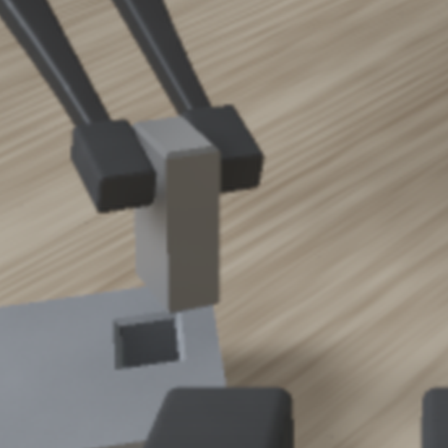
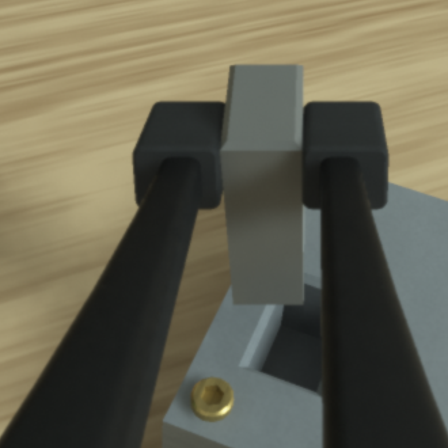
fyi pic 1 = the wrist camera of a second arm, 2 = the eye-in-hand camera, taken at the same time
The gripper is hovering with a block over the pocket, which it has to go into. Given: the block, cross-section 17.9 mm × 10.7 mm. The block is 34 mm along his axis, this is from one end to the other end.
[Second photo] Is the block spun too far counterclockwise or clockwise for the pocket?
Counterclockwise
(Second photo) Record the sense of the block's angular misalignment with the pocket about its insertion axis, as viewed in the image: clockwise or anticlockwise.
anticlockwise
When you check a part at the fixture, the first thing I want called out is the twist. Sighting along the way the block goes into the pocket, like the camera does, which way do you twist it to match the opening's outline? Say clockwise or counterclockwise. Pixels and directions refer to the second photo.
clockwise
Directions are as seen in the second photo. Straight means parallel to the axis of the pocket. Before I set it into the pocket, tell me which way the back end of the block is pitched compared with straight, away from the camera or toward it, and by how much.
Away from the camera by 1.6°
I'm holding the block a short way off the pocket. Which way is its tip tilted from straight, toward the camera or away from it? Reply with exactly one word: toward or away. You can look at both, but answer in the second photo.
toward
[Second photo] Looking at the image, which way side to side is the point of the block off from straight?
Right
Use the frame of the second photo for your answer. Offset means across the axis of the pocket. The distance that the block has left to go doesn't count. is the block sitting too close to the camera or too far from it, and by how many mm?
too far from the camera, 3.7 mm
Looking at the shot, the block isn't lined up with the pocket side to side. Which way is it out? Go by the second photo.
Left
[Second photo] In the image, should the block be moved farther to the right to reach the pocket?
Yes
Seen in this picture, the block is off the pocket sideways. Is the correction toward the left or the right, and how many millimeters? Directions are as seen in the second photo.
Toward the right, 6.6 mm
